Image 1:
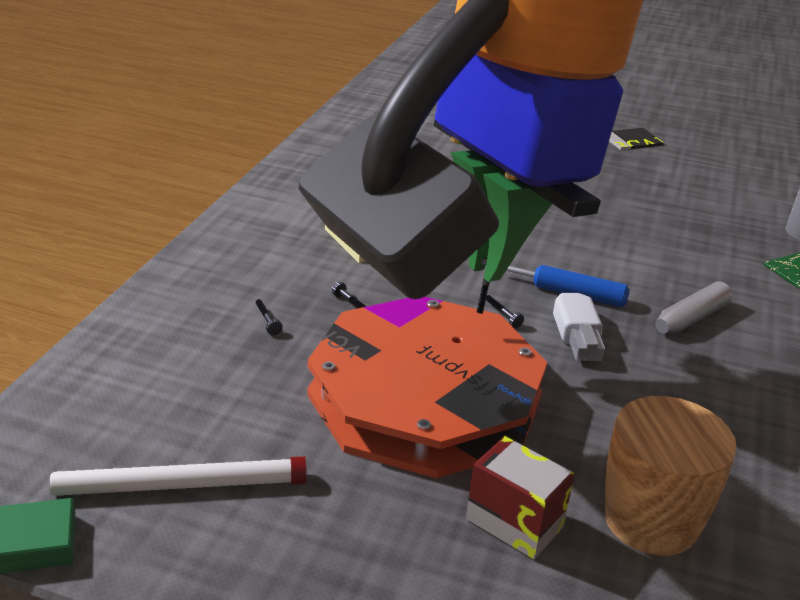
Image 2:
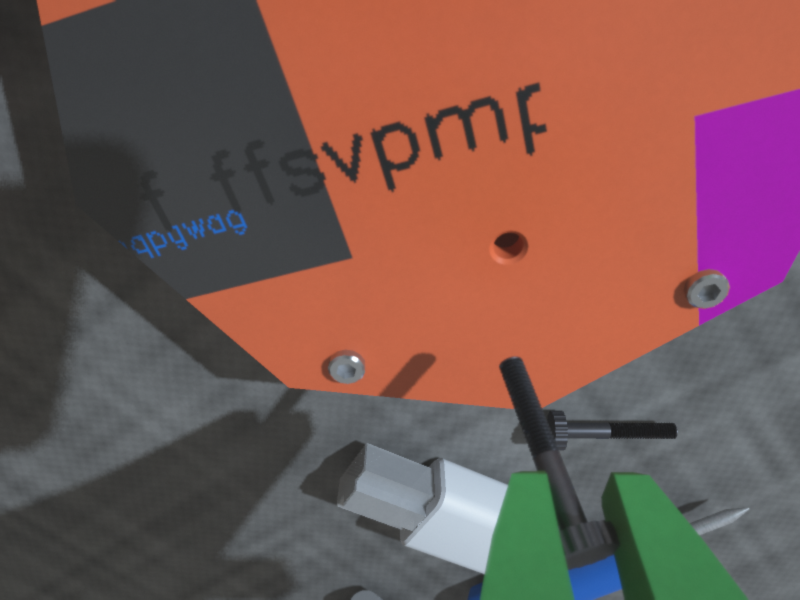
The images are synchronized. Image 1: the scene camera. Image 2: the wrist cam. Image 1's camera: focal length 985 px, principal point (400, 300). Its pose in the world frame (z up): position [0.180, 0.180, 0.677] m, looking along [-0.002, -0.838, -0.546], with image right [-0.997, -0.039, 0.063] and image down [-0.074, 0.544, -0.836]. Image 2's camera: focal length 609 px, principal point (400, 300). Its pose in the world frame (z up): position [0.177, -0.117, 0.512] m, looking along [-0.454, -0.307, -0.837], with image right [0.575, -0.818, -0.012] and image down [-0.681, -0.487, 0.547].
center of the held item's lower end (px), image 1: (479, 312)
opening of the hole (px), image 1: (457, 339)
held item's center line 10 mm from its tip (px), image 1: (484, 289)
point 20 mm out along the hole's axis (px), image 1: (462, 298)
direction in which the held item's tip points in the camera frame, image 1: [-0.19, 0.96, 0.22]
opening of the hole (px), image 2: (508, 247)
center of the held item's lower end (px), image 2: (510, 363)
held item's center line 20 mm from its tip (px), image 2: (575, 532)
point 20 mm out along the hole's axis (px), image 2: (537, 347)
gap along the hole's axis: 10 mm
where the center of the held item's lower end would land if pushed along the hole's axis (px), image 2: (499, 313)
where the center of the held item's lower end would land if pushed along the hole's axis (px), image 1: (476, 333)
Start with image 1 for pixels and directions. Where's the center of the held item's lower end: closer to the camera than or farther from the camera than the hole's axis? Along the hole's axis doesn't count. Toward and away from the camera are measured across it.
farther
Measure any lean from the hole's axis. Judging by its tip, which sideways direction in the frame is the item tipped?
Left
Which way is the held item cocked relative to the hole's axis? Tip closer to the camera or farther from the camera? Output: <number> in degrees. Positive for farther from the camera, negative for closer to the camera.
-21.0
